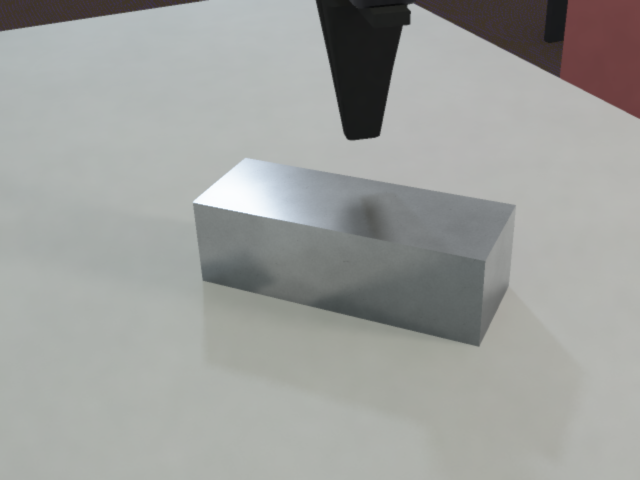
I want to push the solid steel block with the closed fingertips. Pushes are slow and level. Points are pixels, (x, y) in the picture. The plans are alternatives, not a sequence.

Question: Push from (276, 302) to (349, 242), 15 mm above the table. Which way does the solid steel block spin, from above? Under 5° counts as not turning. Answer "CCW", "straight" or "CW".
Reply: CW

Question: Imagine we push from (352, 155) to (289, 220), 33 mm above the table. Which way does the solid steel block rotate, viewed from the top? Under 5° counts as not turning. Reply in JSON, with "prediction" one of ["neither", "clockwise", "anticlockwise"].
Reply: {"prediction": "anticlockwise"}

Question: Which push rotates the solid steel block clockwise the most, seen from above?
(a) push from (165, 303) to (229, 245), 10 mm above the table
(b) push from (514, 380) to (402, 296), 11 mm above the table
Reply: (a)

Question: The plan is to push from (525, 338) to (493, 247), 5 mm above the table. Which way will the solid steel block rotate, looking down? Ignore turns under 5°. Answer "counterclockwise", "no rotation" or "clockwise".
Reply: counterclockwise

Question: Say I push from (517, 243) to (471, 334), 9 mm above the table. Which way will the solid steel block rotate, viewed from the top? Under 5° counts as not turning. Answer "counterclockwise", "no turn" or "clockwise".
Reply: clockwise

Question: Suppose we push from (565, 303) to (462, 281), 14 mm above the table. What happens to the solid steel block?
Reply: It slides along with almost no turn.
